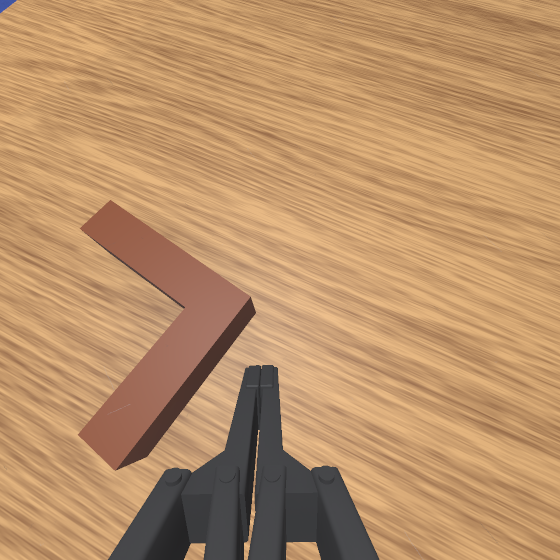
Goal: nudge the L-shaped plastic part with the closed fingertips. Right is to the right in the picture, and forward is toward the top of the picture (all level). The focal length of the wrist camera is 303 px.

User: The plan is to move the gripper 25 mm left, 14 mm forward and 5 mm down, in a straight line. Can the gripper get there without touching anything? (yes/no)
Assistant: no

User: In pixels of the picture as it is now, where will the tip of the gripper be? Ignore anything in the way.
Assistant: [213, 357]

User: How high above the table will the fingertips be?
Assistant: 16 mm
